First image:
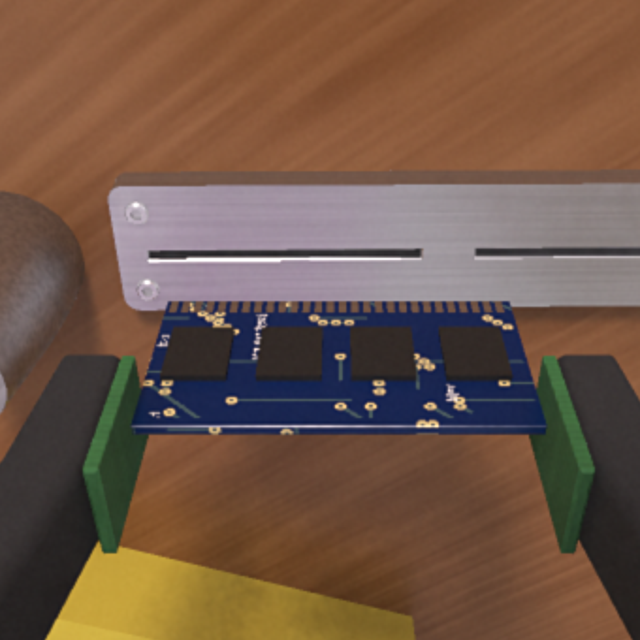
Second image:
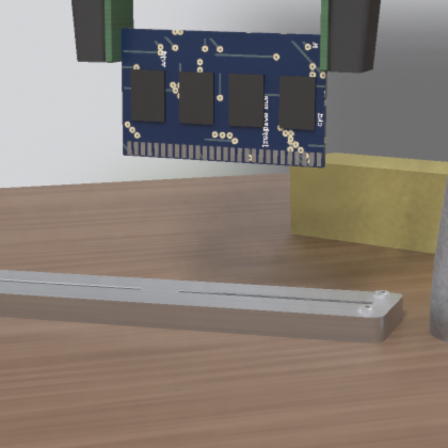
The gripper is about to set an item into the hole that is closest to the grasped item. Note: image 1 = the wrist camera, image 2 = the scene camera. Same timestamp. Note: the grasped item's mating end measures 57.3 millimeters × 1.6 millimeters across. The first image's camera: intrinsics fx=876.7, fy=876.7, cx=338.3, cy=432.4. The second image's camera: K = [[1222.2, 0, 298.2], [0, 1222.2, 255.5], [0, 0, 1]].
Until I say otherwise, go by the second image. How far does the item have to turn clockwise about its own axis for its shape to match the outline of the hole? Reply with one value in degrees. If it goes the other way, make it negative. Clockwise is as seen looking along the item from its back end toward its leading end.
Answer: 1
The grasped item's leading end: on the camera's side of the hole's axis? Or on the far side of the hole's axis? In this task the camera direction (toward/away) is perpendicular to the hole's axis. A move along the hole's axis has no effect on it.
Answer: Camera's side
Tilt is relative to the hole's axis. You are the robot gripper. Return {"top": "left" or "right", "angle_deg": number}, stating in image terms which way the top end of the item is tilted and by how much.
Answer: {"top": "right", "angle_deg": 2}
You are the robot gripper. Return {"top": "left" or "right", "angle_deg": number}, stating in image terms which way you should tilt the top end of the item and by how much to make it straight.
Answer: {"top": "left", "angle_deg": 2}
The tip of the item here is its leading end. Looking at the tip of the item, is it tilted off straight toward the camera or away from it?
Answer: Away
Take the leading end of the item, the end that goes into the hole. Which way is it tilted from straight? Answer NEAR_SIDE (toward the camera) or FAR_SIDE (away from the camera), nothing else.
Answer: FAR_SIDE
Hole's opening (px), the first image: x=285, y=254
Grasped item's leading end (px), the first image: x=338, y=304
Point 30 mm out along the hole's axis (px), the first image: x=283, y=332
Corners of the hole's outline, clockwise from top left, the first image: x=150, y=251, x=419, y=249, x=419, y=258, x=151, y=260
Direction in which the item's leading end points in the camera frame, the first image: [0.00, -0.62, 0.78]
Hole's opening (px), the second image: x=272, y=296
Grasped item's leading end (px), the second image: x=221, y=161
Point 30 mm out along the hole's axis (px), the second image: x=270, y=191
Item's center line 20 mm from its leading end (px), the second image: x=222, y=86
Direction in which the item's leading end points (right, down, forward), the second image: [-0.02, 0.97, 0.23]
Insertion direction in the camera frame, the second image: [0.01, 0.98, 0.20]
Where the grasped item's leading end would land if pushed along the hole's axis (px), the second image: x=225, y=304
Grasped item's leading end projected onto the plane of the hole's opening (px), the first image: x=332, y=202
